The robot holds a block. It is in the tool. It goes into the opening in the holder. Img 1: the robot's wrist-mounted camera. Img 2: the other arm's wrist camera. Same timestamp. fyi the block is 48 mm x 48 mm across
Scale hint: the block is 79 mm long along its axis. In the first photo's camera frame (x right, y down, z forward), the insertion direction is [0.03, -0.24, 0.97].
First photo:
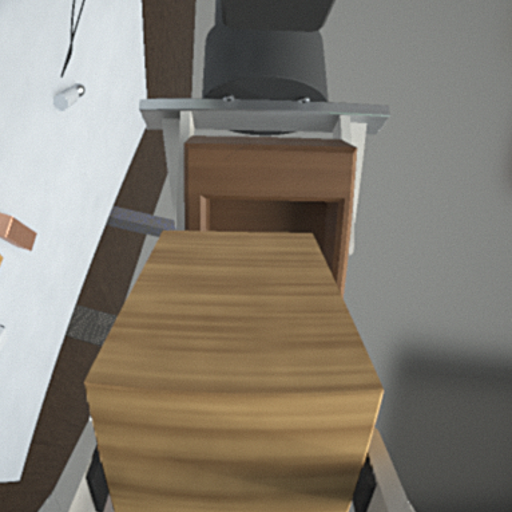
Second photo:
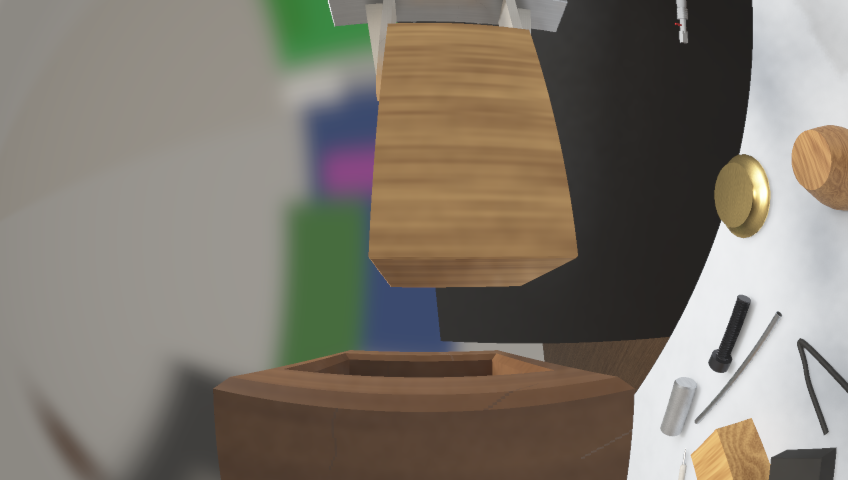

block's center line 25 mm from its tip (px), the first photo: (235,338)
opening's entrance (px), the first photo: (270,264)
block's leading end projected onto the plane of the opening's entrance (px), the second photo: (466,361)
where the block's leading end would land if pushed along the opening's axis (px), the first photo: (236,269)
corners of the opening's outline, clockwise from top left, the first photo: (205,200), (339,202), (327,320), (206,319)
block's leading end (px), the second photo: (465,276)
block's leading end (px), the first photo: (236,298)
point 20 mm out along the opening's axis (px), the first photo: (274,286)
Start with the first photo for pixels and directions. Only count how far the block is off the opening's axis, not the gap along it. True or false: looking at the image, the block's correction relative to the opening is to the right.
True
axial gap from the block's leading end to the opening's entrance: 24.4 mm
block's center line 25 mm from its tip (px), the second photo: (462,196)
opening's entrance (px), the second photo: (419,363)
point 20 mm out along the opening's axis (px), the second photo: (419,290)
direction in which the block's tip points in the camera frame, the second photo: [0.00, 0.96, -0.27]
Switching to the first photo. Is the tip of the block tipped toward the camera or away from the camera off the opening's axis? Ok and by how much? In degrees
0°
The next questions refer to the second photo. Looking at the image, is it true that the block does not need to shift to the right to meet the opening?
Yes
